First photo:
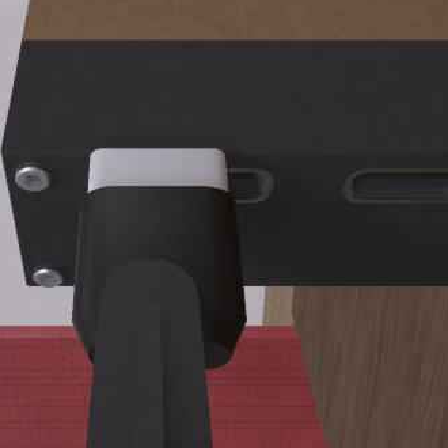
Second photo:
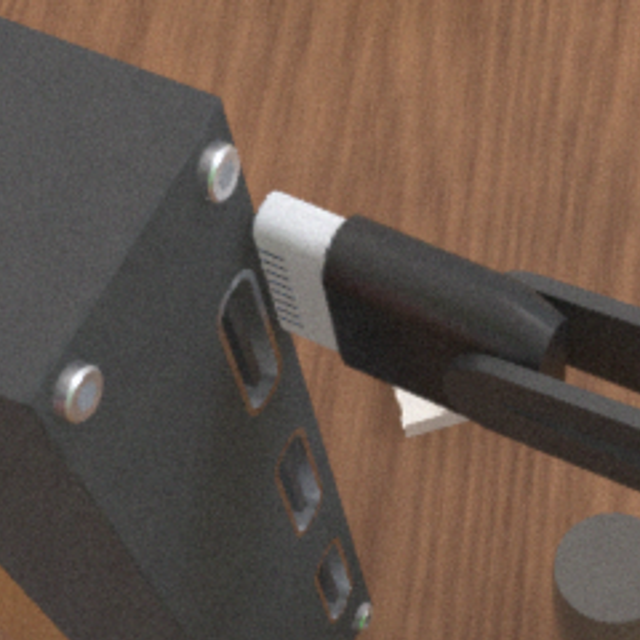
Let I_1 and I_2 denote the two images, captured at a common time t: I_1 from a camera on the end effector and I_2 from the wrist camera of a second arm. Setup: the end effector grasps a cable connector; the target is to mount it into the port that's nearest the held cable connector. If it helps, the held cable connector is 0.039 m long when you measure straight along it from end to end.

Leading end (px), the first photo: (157, 160)
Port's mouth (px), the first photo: (201, 185)
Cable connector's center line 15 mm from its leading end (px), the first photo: (158, 226)
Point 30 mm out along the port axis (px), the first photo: (209, 321)
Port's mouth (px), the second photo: (251, 346)
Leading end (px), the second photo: (279, 263)
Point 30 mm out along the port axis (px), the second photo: (455, 427)
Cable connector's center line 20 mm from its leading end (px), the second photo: (416, 321)
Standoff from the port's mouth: 1.5 mm
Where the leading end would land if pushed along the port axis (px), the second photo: (269, 259)
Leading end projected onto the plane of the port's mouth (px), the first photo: (157, 154)
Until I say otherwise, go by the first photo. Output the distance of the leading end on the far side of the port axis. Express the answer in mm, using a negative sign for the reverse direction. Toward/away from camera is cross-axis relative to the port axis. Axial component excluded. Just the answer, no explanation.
-8.9
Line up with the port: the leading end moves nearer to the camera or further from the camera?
Further
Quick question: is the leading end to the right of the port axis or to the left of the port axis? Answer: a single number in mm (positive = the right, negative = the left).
-7.9
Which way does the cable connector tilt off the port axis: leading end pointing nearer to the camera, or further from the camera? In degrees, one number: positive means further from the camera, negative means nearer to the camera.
-2
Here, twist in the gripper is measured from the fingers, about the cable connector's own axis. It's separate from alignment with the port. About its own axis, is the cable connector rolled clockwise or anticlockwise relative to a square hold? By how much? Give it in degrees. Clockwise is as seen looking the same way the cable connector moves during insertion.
0°
